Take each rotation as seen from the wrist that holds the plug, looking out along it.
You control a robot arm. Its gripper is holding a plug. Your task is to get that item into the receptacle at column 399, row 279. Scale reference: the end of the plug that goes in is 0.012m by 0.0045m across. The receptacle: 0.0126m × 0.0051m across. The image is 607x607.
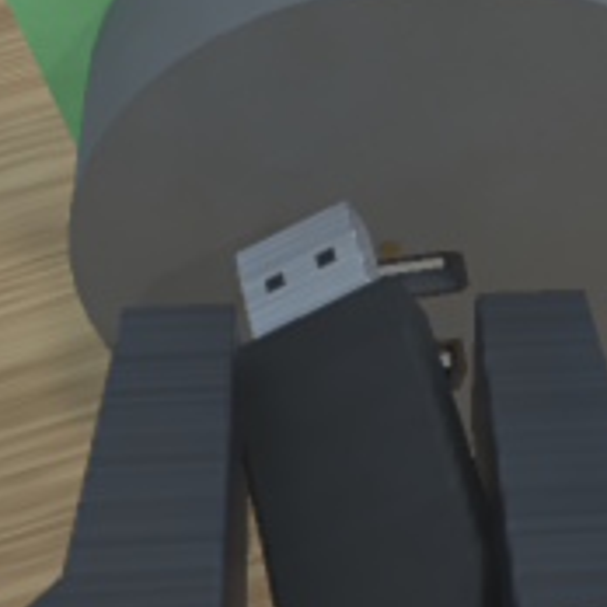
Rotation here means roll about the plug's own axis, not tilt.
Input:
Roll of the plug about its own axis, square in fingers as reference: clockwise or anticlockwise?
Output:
Anticlockwise

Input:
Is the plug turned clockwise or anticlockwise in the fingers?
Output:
Anticlockwise

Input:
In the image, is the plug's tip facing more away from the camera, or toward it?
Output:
Away
